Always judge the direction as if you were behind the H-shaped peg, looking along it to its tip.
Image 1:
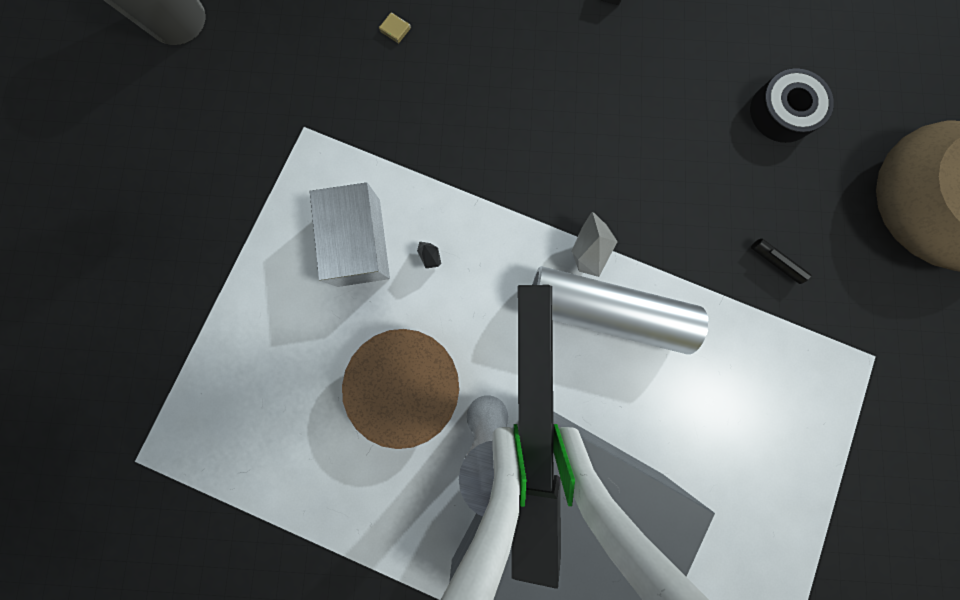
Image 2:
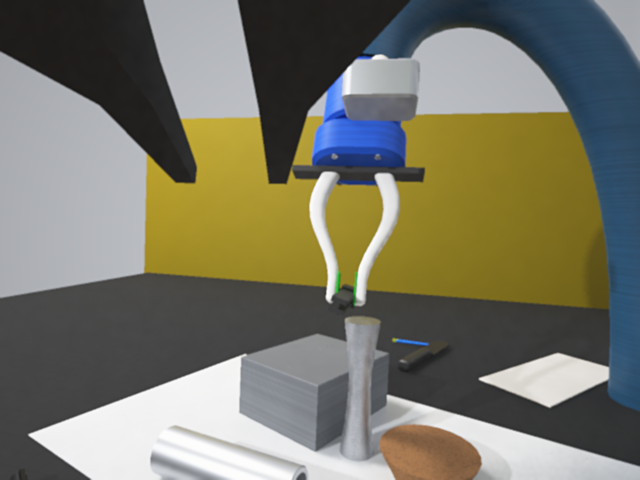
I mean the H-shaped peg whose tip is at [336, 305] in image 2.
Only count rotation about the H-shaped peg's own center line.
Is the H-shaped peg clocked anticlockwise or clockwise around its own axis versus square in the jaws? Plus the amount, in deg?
Anticlockwise, 16°
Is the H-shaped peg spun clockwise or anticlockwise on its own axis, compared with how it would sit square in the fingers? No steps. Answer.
Anticlockwise
